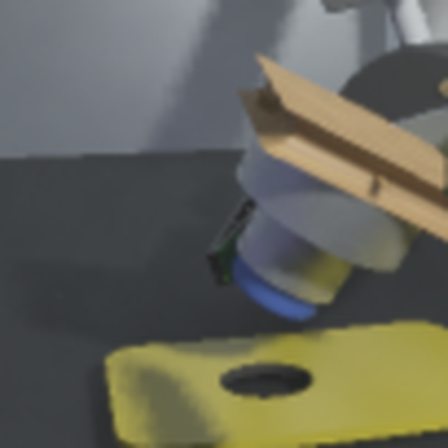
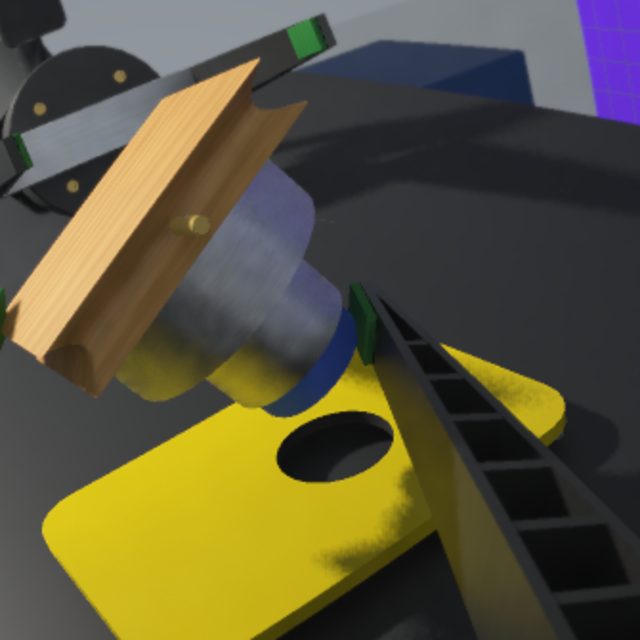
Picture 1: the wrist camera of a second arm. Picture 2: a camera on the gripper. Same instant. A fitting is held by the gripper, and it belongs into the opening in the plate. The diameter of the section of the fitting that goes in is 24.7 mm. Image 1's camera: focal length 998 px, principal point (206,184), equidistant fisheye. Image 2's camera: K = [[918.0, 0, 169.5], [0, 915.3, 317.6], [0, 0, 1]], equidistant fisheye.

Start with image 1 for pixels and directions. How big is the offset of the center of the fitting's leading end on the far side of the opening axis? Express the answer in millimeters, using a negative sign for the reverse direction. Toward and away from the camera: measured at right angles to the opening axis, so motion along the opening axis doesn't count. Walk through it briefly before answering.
Image 1: tip at (271,291), opening at (266,379)
Image 2: tip at (312,365), opening at (334,445)
Let g be the gap along the axis, d the offset away from image 1's camera, and s the offset to the right in image 1
s ≈ 1.6 mm
In image 1 it looks 22.7 mm out along the axis: 0.93 g + 0.38 d = 22.7
In image 2 it looks 15.7 mm out along the axis: 0.83 g - 0.53 d - 0.16 s = 15.7
Solving: g = 22.4 mm, d = 5.0 mm
Answer: +5.0
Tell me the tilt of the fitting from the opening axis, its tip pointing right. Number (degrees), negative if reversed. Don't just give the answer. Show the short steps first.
Tip at (271,291)
30 mm back along its center line: (330,195)
If it were straight, that would be at (269,177)
The difference has a component of 60.8 px right
At about 3.99 px/mm, that's 60.8 / 3.99 = 15.2 mm
Its top leans asin(15.2 / 30) = 30° that way, so its tip points left
Answer: -30
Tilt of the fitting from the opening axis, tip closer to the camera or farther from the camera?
farther
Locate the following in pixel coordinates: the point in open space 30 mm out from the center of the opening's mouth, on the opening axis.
(264,269)
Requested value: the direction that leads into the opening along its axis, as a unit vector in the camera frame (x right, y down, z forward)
[0.04, 0.98, 0.19]
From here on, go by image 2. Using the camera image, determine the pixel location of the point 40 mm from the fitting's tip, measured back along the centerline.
(152,237)
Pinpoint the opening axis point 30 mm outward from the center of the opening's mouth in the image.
(300,319)
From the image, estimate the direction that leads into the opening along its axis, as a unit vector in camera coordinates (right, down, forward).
[0.30, 0.87, 0.39]
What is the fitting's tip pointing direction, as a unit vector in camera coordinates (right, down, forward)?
[0.75, 0.58, 0.32]
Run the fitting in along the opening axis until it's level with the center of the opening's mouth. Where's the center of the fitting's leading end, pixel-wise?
(337,459)
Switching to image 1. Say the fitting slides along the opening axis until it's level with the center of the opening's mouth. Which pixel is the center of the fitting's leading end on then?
(272,372)
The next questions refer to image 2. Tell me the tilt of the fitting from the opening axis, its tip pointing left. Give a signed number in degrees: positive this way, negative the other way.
-31
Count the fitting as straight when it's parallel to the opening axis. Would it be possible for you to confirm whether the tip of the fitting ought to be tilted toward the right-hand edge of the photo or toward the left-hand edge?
It ought to be tilted toward the left-hand edge.
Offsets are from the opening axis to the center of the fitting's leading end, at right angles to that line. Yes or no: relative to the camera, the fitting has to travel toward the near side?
No
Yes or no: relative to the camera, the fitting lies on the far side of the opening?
No
